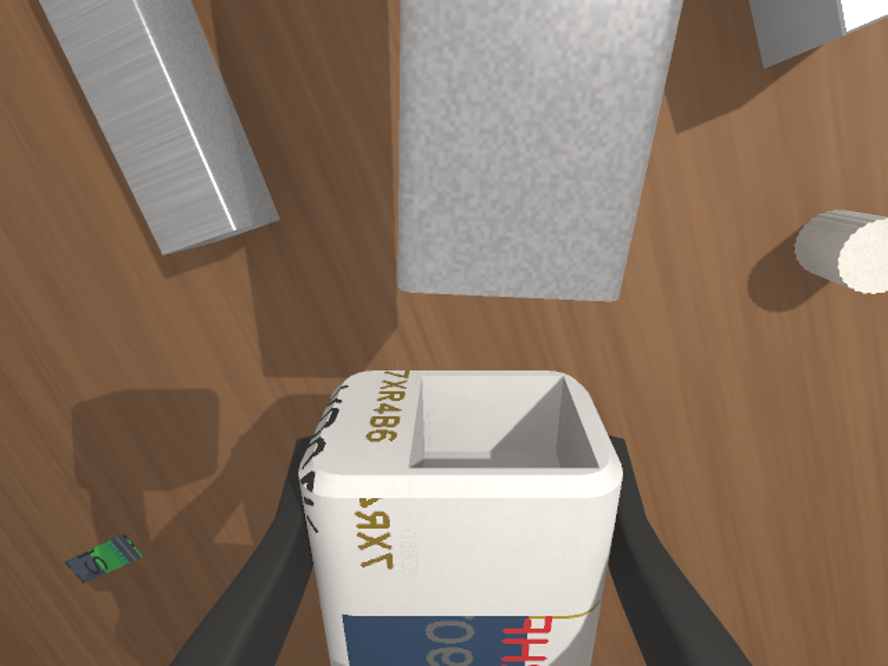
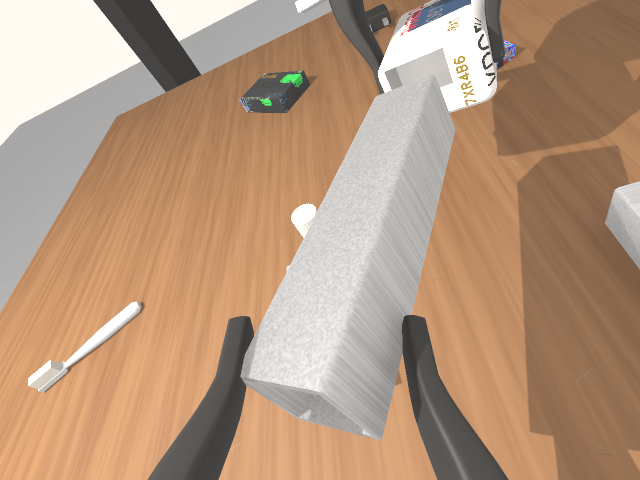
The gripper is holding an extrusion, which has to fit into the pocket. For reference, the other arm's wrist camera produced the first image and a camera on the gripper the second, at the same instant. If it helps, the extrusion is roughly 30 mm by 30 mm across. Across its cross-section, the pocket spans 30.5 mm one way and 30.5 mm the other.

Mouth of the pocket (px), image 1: [497, 414]
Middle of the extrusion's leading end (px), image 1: [498, 262]
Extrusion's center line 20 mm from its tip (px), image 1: [512, 125]
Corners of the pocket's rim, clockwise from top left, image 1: [421, 375], [563, 375], [599, 468], [408, 468]
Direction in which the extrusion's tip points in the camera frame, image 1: [-0.06, 0.90, 0.43]
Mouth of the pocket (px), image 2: [421, 87]
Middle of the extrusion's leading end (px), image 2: [414, 114]
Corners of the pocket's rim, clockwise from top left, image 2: [383, 71], [442, 47], [459, 103], [404, 121]
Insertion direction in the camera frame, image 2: [0.27, -0.76, 0.59]
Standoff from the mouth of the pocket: 0.0299 m
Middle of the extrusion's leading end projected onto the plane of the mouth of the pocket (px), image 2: [422, 83]
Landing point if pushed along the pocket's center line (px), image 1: [493, 421]

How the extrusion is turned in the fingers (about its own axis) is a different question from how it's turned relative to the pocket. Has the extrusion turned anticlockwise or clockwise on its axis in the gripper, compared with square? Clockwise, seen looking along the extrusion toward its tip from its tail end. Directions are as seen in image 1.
Anticlockwise

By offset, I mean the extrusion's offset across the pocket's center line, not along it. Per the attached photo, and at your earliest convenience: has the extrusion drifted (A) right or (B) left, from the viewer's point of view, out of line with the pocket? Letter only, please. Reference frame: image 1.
B

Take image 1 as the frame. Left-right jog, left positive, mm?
-0.7 mm

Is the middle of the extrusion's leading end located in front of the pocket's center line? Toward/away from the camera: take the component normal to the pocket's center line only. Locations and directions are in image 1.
Yes

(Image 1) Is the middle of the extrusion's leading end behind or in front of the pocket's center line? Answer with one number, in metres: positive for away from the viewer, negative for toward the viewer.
-0.0023

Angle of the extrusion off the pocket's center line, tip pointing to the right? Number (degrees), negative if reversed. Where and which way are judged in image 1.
-3.8

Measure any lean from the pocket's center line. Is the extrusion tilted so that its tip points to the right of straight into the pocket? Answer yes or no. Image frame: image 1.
no

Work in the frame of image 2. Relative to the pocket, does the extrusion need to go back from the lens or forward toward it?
Back from the lens, 2.4 mm.
